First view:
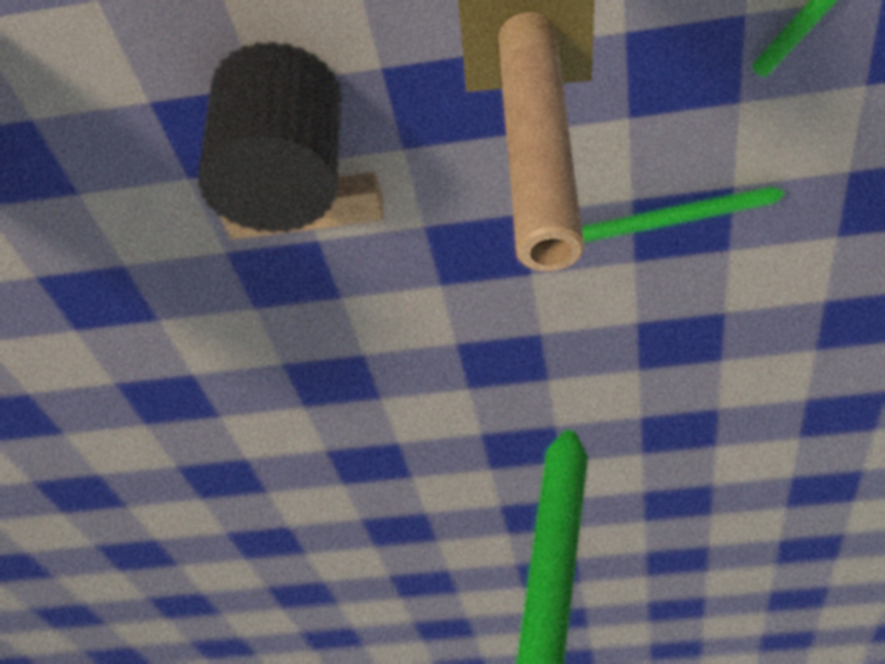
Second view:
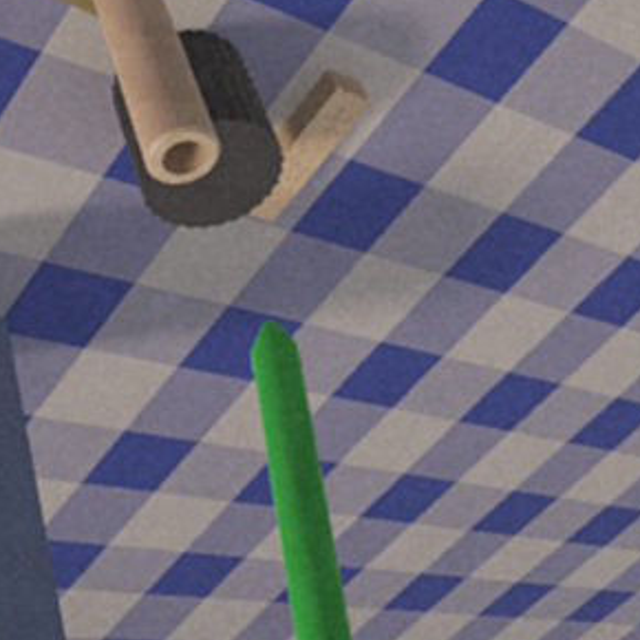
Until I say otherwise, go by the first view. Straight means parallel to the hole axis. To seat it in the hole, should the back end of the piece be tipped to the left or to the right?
right
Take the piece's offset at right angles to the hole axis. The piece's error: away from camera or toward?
Away from the camera.
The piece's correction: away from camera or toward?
Toward the camera.
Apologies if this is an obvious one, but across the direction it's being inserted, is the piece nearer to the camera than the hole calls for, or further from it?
further
